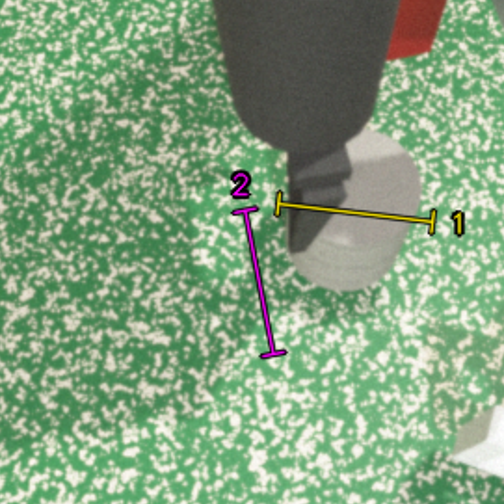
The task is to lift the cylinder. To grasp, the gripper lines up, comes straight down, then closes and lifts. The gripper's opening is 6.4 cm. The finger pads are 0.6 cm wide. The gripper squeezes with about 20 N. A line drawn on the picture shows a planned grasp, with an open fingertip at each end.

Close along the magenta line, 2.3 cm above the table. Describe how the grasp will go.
The fingers miss it, and close on air.
